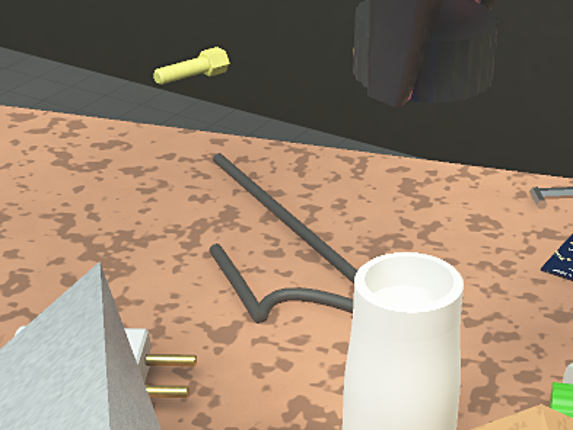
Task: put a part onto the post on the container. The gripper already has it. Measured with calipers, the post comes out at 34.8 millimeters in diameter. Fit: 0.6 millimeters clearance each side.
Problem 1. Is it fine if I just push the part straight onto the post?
Yes. It's lined up and straight, so push it straight on.
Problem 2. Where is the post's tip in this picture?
[409, 279]
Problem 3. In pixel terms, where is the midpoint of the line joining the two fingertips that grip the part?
[423, 68]
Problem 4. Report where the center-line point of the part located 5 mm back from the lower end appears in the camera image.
[424, 57]
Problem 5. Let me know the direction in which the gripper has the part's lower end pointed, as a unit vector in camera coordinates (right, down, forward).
[-0.10, 0.90, 0.43]
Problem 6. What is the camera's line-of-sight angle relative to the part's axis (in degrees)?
67 degrees
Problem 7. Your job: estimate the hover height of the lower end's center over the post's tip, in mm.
72.0 mm
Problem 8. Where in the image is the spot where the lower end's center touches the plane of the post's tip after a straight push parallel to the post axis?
[409, 279]
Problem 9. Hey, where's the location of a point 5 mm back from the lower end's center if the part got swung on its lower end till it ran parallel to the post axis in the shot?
[424, 57]
